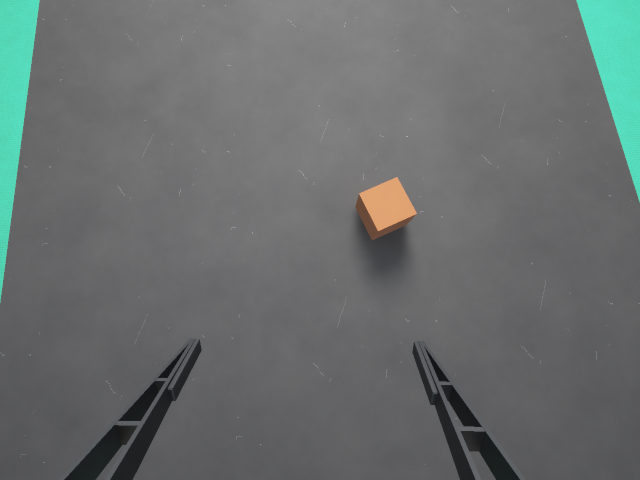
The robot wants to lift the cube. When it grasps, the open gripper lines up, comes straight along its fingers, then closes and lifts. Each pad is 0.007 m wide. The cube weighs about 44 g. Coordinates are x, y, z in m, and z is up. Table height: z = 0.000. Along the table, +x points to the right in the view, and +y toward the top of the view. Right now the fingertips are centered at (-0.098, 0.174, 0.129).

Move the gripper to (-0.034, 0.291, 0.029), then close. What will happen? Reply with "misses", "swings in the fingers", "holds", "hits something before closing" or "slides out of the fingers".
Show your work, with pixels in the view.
Open fingertips: (327, 194) and (448, 194)
Their height above the table: 0.029 m
Way in: clear.
The fingers overlap it by 0.012 m from their tips.
Width at the pads: 0.042 m
Once gripped, the pads press on it about 15° from head-on.
Weight: about 44 g
Center of mass: (384, 210)
The pads can hold that.
Answer: holds
